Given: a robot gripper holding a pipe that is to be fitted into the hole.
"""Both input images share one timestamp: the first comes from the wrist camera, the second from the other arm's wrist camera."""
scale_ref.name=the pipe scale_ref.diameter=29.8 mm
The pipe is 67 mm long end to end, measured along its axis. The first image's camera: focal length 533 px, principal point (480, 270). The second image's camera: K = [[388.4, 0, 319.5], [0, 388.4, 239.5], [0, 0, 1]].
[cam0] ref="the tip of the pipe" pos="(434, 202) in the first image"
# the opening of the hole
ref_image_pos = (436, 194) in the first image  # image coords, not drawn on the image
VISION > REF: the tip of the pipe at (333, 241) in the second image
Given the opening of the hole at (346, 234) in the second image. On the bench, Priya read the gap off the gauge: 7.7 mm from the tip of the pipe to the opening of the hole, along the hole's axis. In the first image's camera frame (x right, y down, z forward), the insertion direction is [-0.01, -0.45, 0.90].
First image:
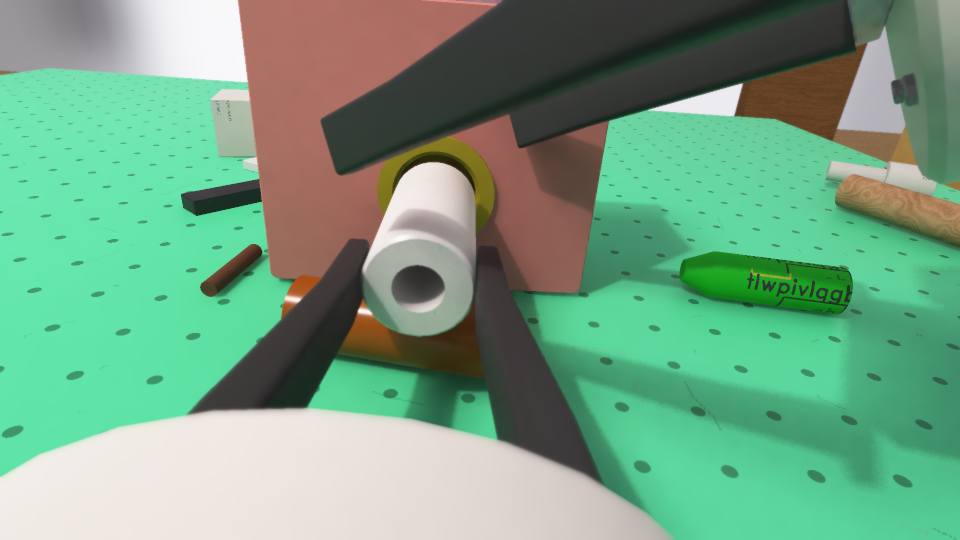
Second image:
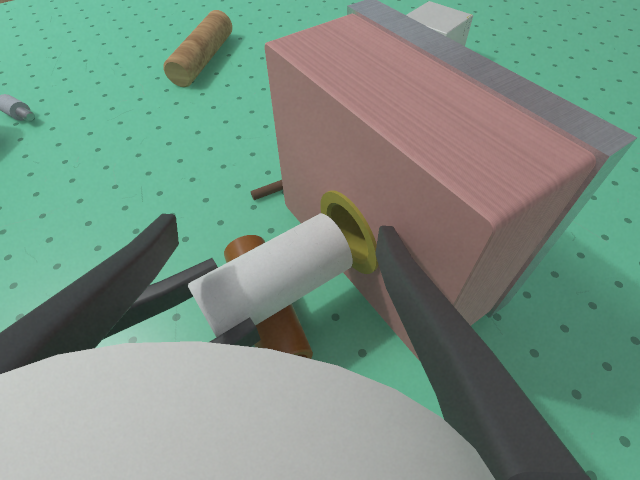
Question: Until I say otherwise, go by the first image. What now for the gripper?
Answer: It's lined up and straight, so push it straight in.
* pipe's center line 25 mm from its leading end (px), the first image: (430, 227)
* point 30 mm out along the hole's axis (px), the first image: (430, 223)
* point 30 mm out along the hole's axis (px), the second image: (294, 263)
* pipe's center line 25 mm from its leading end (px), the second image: (289, 266)
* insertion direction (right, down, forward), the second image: [0.82, -0.46, 0.33]
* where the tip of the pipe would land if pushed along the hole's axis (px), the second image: (346, 234)
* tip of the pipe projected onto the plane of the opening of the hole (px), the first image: (436, 195)
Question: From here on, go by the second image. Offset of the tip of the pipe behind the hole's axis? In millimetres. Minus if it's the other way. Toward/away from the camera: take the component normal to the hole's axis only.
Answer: 0.1
